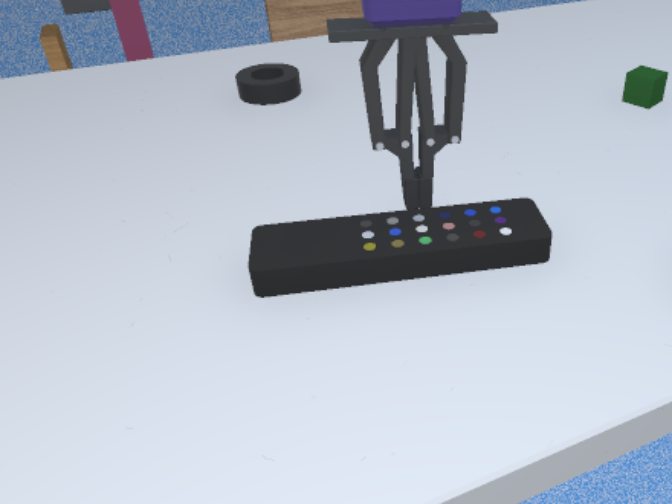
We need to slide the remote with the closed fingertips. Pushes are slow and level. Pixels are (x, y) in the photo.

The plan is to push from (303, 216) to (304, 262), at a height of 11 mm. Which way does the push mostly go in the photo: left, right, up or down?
down

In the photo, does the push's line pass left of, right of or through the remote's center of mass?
Left of it

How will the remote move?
It slides, and turns counterclockwise by about 20° (seen from above).
